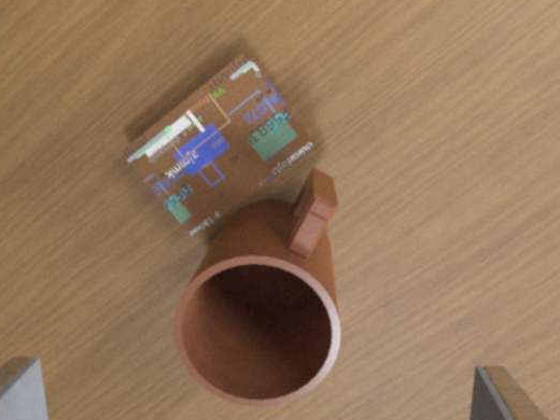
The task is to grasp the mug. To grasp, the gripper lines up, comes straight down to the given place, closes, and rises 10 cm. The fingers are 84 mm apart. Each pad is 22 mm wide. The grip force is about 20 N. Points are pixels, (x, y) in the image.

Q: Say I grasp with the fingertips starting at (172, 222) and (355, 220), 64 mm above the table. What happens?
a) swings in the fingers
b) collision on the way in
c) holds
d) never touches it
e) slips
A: c
